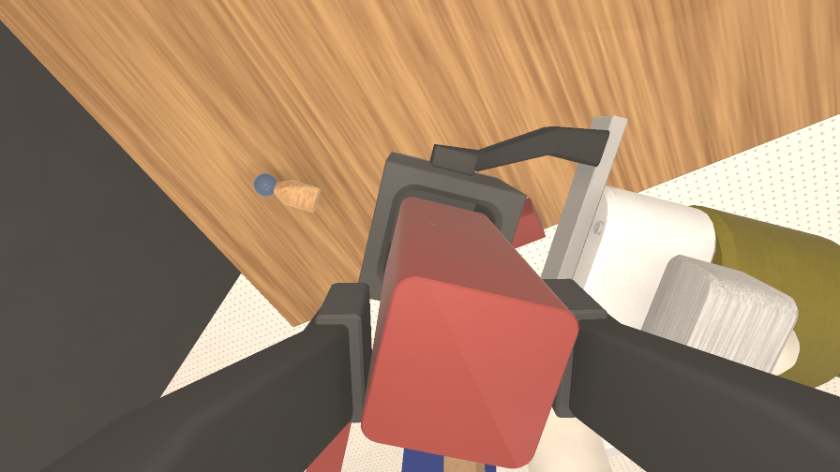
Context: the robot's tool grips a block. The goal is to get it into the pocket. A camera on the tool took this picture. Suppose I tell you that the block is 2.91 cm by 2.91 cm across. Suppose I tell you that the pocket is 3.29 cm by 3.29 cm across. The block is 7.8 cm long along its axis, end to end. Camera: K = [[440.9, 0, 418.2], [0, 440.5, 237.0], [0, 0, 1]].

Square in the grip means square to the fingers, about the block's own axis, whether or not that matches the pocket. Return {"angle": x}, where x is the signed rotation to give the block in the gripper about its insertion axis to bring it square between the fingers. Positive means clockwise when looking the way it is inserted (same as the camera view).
{"angle": -15}
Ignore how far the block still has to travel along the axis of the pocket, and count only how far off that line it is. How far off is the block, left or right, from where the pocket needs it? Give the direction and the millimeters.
0.9 mm left
